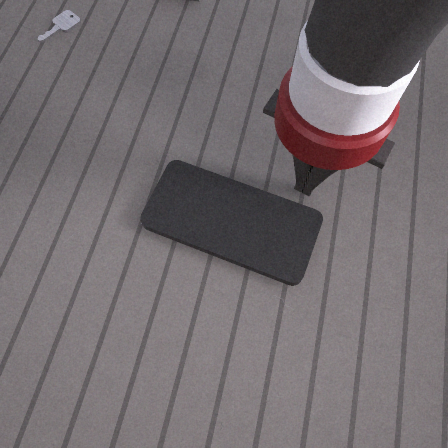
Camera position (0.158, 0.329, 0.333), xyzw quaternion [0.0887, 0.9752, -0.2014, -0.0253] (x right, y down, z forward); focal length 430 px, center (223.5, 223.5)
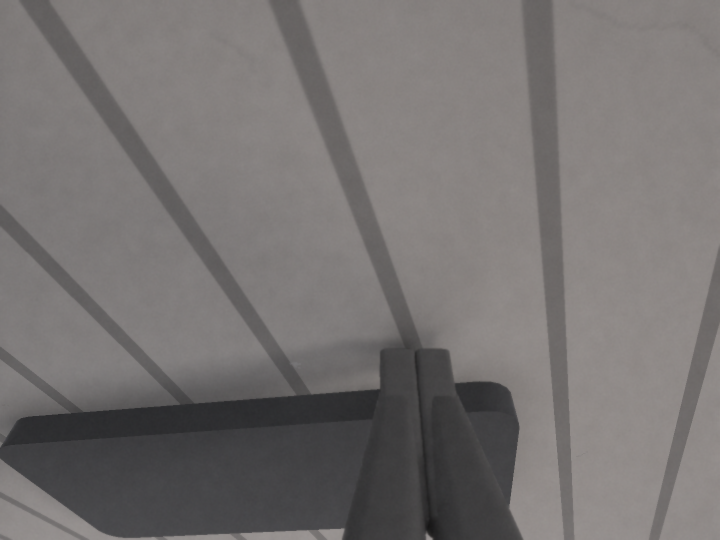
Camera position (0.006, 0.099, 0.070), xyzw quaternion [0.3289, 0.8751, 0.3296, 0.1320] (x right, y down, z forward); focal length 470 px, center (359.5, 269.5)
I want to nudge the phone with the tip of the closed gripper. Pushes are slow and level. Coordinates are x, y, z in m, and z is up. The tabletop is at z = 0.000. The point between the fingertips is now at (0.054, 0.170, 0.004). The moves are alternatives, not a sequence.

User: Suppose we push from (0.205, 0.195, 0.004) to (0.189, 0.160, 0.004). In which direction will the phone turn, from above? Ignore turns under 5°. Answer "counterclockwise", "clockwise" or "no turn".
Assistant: clockwise

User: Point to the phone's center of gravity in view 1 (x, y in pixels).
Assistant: (231, 219)

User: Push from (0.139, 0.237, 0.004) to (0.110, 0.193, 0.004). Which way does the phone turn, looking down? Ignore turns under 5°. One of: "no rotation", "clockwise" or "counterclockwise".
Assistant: counterclockwise

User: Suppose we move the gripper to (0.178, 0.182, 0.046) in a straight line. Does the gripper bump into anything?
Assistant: No.

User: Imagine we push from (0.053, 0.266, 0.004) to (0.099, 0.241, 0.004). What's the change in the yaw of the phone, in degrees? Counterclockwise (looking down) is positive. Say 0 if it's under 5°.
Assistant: -9
